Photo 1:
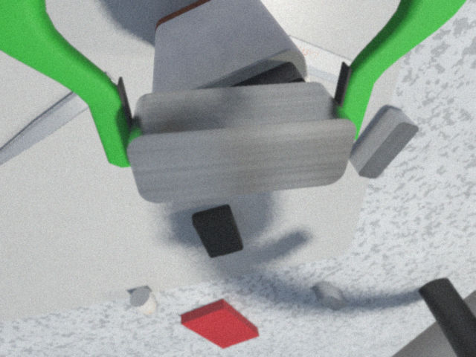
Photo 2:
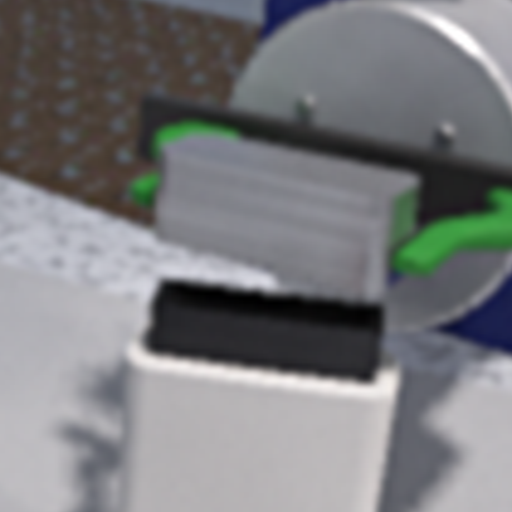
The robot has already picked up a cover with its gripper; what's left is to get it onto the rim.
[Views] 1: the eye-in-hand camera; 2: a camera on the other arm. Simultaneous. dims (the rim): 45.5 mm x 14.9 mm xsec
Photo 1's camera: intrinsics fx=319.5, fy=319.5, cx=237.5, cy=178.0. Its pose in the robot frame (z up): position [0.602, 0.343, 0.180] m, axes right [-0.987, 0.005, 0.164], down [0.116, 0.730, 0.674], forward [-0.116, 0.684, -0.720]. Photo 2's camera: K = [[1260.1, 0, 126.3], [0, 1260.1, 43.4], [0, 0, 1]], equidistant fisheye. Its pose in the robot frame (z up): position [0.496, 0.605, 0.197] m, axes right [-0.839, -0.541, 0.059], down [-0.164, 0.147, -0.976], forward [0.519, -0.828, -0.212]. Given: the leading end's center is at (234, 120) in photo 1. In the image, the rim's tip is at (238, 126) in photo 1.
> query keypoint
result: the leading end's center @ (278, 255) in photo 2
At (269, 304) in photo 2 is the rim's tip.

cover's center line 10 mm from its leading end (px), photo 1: (239, 141)
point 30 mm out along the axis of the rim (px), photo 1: (259, 196)
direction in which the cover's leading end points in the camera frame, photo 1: [-0.15, -0.65, 0.74]
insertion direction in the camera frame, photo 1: [-0.16, -0.67, 0.72]
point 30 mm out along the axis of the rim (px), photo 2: (284, 157)
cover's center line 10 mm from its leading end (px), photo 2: (283, 207)
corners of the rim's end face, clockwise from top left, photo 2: (162, 275), (386, 303), (384, 334), (147, 303)
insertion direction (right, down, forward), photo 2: [-0.06, 0.98, 0.21]
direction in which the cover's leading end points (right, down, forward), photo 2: [-0.06, 0.98, 0.18]
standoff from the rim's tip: 7 mm
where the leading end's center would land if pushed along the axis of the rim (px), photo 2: (275, 290)
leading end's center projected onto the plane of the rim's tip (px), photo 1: (230, 106)

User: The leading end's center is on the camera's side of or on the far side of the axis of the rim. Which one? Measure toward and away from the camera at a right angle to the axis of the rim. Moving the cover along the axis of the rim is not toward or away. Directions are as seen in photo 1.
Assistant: camera's side

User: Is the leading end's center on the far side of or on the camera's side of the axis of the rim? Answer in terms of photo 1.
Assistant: camera's side

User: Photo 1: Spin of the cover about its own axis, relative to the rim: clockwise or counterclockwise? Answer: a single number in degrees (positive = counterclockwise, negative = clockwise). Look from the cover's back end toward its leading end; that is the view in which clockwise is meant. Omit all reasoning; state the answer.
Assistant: -21

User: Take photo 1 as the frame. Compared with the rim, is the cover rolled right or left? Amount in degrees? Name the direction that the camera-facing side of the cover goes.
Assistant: 21° right

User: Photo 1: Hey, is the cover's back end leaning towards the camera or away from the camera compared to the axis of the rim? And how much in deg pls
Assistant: 2° towards

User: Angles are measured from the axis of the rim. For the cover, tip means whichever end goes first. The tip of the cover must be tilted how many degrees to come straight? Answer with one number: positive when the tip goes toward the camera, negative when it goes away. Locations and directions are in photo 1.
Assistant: +2°

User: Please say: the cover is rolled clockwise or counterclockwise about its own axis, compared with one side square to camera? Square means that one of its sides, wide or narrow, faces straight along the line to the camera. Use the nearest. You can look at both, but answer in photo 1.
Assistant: clockwise

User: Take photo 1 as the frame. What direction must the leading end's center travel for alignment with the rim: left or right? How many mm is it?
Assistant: 1 mm right

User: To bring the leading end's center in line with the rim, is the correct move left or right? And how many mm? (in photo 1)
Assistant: 1 mm right

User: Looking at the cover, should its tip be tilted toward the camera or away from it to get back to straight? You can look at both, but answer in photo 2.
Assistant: away

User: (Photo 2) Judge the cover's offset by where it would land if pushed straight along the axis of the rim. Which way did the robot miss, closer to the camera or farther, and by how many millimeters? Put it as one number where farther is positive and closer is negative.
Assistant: +8 mm

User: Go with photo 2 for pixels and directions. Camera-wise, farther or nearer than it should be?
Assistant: Farther
